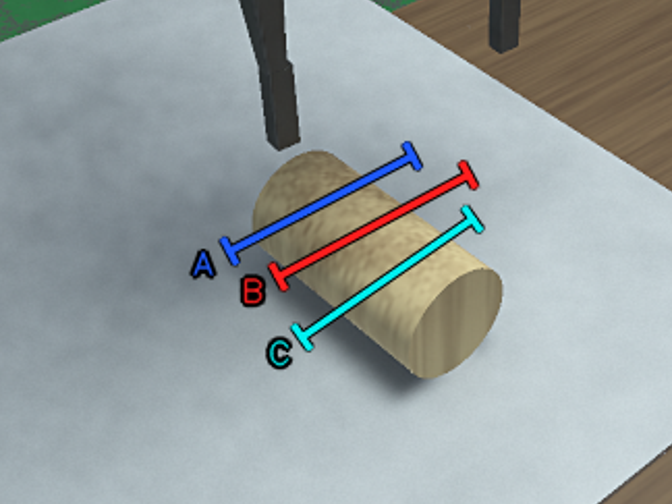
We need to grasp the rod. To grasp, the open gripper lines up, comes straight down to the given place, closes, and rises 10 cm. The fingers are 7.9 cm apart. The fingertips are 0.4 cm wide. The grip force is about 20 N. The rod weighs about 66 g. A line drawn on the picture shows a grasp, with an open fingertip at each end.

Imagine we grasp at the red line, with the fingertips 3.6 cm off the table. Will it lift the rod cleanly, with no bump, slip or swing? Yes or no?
No
